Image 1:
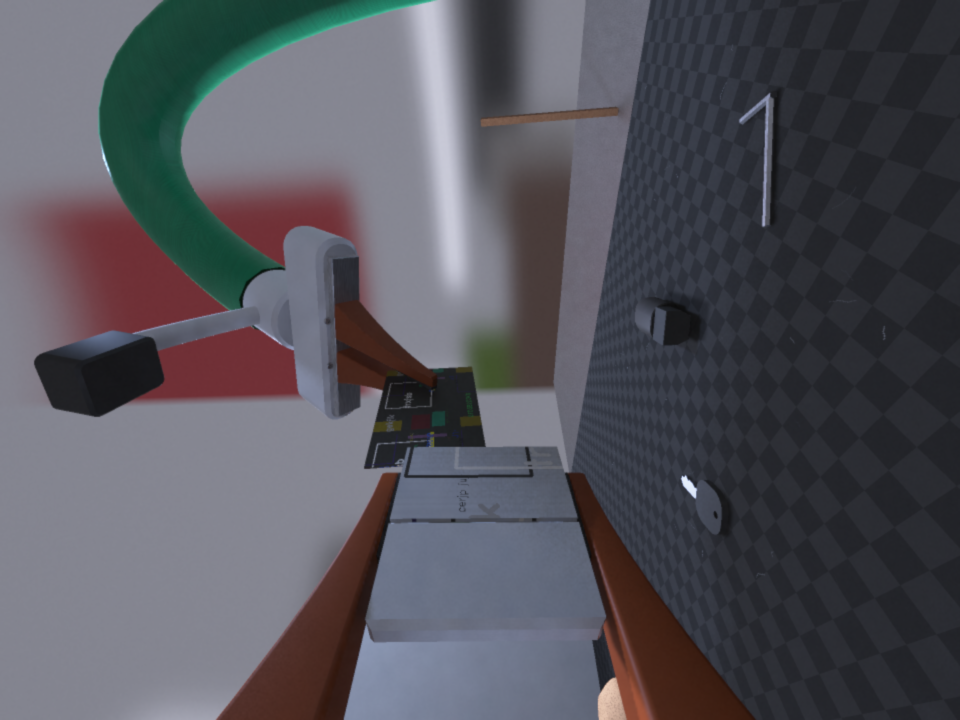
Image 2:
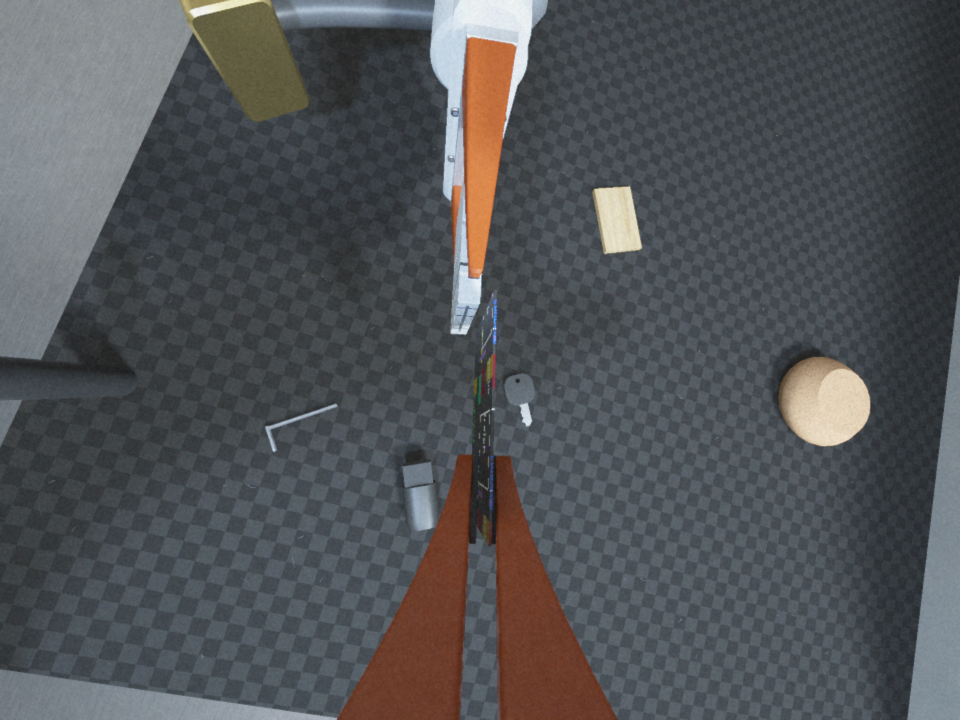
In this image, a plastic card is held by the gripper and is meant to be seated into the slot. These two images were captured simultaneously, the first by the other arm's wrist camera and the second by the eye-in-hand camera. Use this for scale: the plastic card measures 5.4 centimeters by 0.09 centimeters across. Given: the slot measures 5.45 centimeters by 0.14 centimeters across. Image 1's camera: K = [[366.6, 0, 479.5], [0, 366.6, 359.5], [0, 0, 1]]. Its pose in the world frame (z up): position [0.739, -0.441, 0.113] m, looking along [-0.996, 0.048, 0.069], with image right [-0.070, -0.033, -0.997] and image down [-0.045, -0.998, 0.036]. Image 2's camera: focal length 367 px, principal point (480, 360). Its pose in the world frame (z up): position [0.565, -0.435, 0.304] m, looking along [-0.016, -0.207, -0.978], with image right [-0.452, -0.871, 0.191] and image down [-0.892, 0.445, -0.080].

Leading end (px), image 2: (484, 314)
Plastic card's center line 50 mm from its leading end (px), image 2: (481, 431)
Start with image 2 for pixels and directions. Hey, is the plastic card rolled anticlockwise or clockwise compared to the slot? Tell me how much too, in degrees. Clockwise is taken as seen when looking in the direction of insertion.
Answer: 0°
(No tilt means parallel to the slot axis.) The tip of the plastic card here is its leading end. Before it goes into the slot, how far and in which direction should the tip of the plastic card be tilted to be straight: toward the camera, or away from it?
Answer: 5° toward the camera
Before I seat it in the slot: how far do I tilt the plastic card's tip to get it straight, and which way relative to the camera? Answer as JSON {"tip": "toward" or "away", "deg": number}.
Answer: {"tip": "toward", "deg": 5}
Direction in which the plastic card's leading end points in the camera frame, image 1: [0.10, 0.46, -0.88]
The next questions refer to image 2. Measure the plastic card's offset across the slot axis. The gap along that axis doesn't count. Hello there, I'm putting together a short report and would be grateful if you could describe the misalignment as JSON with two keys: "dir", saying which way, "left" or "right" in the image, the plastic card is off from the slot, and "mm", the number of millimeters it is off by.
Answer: {"dir": "right", "mm": 10.1}
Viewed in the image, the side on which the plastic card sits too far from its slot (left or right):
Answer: Right
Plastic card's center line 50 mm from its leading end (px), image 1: (429, 400)
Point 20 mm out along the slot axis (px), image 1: (481, 425)
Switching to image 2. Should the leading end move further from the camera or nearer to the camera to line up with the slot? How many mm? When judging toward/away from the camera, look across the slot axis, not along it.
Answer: Further, 23.4 mm
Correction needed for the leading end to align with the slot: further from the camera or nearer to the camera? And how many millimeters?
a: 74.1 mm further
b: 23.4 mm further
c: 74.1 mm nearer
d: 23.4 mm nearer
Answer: b
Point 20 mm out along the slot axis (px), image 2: (460, 360)
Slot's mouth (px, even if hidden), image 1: (482, 454)
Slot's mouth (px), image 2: (462, 321)
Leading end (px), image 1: (426, 464)
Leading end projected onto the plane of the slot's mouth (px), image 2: (484, 309)
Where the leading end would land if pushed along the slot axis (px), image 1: (426, 468)
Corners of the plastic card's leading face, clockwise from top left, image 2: (493, 290), (496, 290), (478, 332), (476, 332)
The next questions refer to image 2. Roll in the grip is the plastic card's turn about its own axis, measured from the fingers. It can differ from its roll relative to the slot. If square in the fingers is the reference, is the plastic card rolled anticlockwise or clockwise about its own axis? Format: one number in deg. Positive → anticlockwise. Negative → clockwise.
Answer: -8
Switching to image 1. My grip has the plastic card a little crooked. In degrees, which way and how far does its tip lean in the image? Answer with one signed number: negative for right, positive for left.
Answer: -5°
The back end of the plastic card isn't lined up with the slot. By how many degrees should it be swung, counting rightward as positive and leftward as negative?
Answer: +5°
